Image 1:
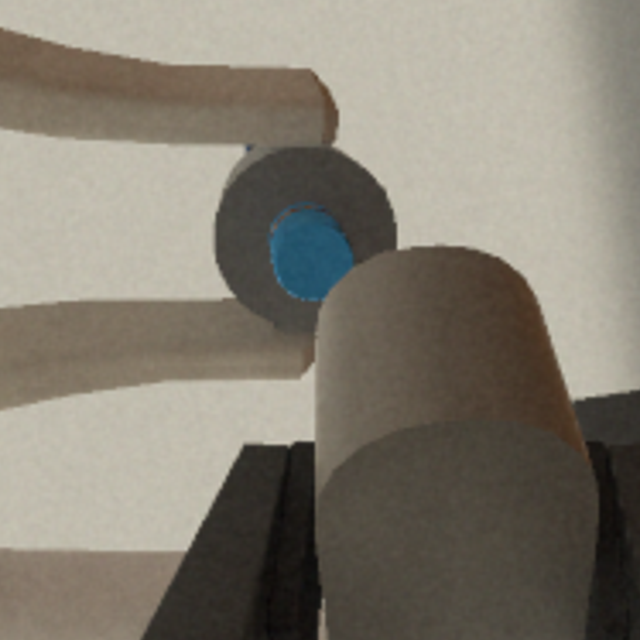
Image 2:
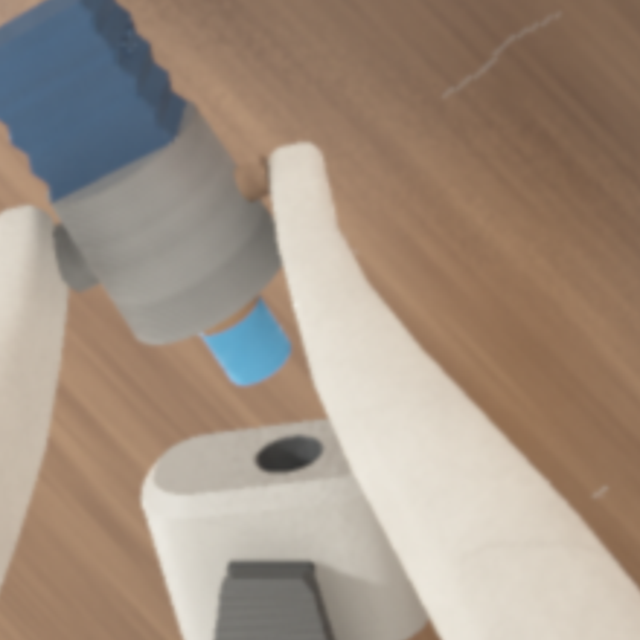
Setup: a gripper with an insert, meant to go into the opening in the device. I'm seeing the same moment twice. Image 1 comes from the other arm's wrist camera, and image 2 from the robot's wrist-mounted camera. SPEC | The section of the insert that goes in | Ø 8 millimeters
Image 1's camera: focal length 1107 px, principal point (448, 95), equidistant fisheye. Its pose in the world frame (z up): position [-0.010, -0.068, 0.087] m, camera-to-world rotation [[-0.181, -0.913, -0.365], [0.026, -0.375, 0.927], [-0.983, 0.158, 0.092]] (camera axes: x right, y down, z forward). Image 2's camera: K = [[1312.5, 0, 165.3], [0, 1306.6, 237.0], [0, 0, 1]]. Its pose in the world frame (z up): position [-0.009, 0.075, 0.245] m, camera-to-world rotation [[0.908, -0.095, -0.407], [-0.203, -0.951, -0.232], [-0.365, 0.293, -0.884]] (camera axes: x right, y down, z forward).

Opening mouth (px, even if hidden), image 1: (425, 377)
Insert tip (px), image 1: (314, 262)
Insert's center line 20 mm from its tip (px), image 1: (300, 224)
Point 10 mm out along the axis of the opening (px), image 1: (416, 315)
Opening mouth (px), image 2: (288, 453)
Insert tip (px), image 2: (261, 362)
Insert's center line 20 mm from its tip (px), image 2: (170, 226)
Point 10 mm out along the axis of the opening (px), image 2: (271, 385)
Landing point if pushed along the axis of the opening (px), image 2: (295, 494)
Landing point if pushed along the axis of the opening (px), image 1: (311, 367)
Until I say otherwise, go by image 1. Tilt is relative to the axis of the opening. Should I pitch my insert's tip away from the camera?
Yes.
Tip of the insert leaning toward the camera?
Yes
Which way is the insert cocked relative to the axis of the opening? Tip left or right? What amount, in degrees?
6 degrees right
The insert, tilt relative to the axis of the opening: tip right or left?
Right
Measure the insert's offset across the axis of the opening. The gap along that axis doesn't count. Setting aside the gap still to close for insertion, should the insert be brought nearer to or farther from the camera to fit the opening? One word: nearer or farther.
farther
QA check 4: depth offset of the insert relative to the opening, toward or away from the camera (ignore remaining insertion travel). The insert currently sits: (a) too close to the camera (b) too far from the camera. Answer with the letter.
a
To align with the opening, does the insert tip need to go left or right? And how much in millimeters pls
9.4 mm right
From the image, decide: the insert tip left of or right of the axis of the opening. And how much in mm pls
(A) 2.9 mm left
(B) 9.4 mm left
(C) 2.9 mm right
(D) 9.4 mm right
B
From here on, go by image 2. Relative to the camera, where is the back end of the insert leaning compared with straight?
Toward the camera
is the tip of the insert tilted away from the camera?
yes
